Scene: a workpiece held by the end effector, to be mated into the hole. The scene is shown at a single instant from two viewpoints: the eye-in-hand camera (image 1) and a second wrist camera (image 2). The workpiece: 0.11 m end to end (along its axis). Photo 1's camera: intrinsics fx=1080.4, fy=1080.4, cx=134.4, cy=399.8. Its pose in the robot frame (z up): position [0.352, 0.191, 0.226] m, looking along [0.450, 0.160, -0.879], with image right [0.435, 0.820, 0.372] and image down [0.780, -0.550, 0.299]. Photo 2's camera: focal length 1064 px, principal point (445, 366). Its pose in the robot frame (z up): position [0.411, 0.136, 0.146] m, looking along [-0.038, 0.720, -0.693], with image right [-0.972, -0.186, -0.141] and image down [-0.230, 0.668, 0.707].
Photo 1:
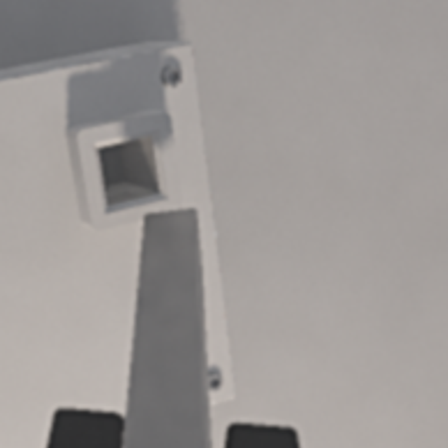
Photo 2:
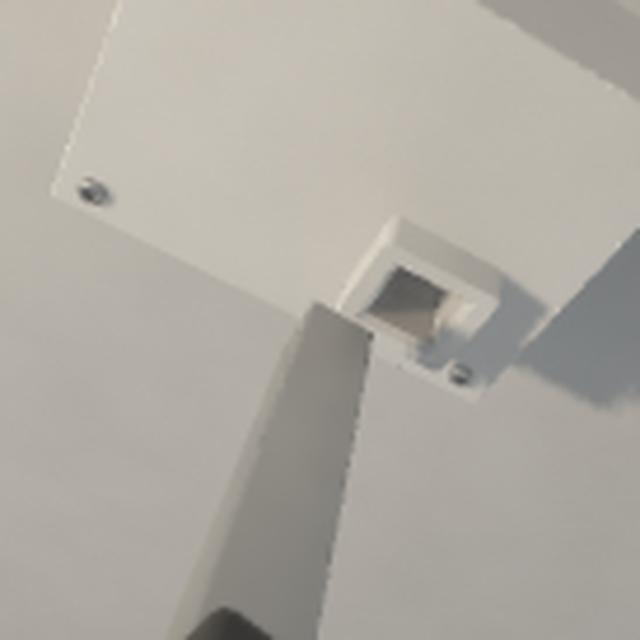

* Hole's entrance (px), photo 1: (131, 171)
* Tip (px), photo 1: (172, 236)
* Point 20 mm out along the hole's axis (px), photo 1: (173, 184)
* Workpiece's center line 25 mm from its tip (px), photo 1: (172, 286)
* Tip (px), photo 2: (327, 345)
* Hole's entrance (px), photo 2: (413, 311)
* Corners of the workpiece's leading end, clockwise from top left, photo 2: (313, 298), (375, 334), (341, 390), (279, 356)
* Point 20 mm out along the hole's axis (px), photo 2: (390, 408)
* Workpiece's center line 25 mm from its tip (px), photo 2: (305, 417)
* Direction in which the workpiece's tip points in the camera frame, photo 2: [0.00, -0.36, 0.93]
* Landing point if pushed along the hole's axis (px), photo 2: (346, 284)
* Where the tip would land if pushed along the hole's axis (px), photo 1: (146, 225)
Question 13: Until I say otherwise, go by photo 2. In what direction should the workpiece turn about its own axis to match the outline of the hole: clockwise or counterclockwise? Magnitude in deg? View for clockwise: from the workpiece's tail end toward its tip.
0°
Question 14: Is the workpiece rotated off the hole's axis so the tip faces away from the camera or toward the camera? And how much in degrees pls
Away, 25°
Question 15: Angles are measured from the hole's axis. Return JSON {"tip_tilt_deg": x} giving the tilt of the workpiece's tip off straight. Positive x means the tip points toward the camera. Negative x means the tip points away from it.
{"tip_tilt_deg": -25}
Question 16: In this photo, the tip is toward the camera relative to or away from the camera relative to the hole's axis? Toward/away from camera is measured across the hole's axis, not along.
Toward
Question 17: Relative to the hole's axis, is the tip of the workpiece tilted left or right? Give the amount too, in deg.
Left, 1°
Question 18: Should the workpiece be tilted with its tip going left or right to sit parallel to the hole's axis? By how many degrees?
Right, 1°
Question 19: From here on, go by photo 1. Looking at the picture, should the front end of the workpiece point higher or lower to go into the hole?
lower
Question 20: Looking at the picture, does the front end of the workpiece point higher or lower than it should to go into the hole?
higher
